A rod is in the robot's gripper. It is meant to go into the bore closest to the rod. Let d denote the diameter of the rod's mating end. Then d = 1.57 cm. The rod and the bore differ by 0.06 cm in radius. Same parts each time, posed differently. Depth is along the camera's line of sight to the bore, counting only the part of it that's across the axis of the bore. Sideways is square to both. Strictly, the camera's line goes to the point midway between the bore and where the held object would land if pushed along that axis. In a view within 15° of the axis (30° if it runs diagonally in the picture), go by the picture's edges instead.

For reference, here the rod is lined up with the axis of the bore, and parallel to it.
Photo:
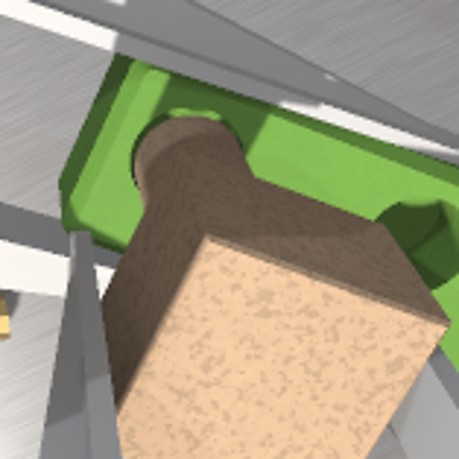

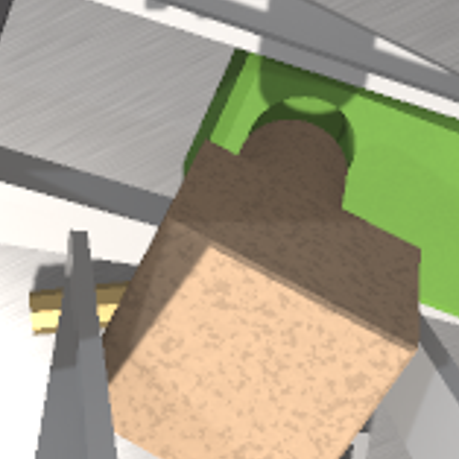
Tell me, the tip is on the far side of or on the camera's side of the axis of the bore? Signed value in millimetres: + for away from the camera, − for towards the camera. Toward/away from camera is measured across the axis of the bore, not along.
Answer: -3
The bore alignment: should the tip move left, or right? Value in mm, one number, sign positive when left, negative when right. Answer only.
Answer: -2
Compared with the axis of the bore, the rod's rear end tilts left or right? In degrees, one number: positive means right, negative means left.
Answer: -11.2
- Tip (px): [291, 170]
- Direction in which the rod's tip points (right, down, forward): [0.33, -0.35, 0.87]
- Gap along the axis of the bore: 14 mm

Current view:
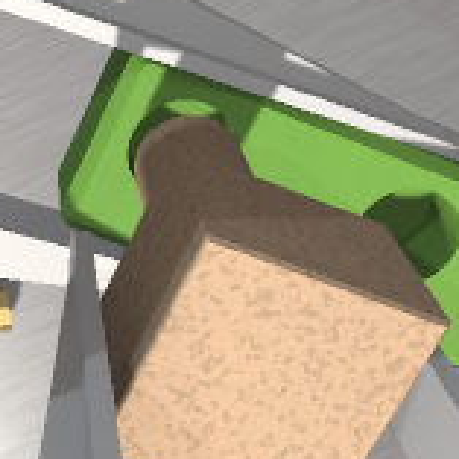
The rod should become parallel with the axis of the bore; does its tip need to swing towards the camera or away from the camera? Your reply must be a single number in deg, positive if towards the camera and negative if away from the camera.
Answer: 0.1
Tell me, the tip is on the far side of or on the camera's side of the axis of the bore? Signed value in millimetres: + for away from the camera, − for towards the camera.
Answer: 0
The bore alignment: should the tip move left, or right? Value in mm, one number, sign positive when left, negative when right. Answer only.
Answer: 0
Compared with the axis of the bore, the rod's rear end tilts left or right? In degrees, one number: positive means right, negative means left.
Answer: 0.2
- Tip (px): [188, 165]
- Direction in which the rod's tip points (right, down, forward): [0.00, -0.37, 0.93]
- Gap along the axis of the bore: 6 mm

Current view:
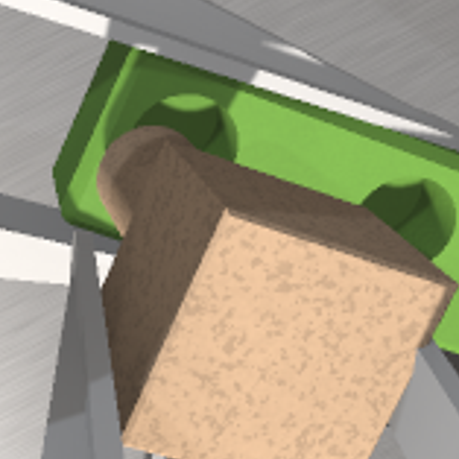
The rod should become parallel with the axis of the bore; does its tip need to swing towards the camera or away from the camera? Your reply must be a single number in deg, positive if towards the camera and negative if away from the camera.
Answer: 2.0
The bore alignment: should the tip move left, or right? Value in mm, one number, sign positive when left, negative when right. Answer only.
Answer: -6
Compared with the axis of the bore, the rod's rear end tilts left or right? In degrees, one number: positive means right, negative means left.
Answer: 5.9
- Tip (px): [149, 176]
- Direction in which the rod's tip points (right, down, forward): [-0.14, -0.30, 0.94]
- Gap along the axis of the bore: 5 mm

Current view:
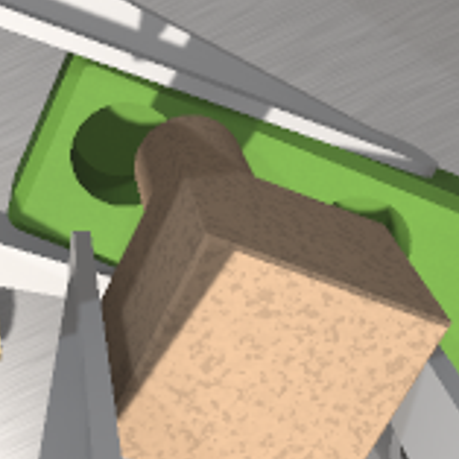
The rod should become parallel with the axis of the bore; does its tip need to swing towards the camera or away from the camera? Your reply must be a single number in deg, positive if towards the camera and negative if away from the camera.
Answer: -3.9
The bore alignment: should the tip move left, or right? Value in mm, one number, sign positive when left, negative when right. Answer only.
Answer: 9
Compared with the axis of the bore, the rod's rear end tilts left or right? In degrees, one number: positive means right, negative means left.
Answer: 2.7
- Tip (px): [188, 165]
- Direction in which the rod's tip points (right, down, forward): [0.00, -0.37, 0.93]
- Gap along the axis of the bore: 6 mm

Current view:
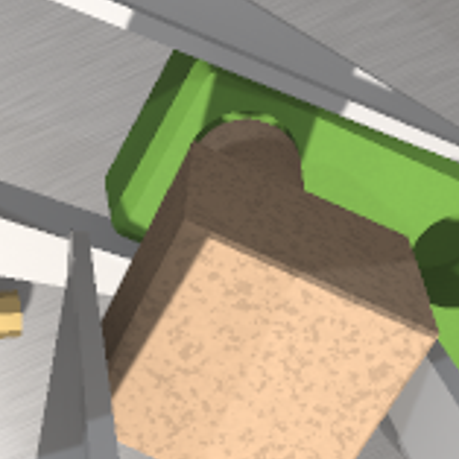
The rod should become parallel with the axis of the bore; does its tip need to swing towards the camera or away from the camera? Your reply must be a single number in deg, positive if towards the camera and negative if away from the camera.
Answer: 5.8
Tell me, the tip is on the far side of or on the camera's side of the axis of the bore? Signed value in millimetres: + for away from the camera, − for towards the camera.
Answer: 0
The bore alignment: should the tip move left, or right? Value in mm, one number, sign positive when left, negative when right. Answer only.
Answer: 0
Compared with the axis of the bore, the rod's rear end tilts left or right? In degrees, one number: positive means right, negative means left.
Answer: -9.2
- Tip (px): [246, 169]
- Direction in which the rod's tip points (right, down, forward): [0.18, -0.35, 0.92]
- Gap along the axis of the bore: 2 mm

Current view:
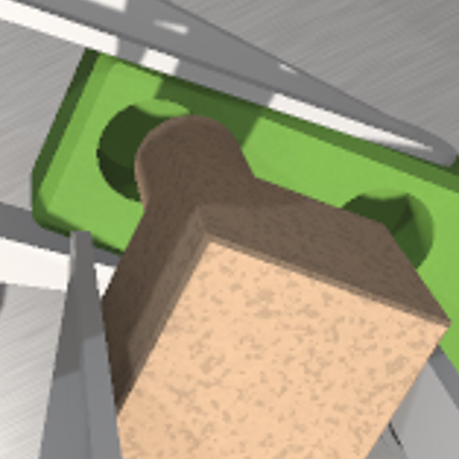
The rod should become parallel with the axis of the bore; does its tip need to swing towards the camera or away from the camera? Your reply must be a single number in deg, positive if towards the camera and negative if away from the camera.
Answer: -0.7
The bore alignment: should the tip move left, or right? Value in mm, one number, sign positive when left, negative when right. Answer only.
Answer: 4
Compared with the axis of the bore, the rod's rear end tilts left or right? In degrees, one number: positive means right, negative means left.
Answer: 0.0
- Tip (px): [188, 165]
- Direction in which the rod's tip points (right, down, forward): [0.00, -0.37, 0.93]
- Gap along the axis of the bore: 5 mm

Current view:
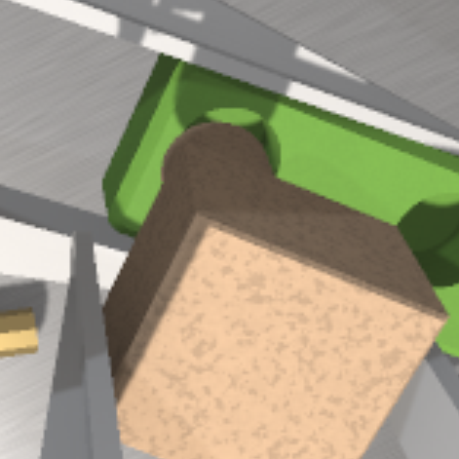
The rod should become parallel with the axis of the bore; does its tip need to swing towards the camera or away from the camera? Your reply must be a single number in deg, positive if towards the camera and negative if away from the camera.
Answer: 2.5
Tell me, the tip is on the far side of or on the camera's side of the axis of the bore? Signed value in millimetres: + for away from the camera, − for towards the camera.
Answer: -4
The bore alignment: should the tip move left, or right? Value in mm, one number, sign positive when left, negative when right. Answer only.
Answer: -3
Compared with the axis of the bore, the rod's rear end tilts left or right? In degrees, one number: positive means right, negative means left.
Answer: -4.3
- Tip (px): [214, 172]
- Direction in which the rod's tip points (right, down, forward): [0.08, -0.33, 0.94]
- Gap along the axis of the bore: 11 mm
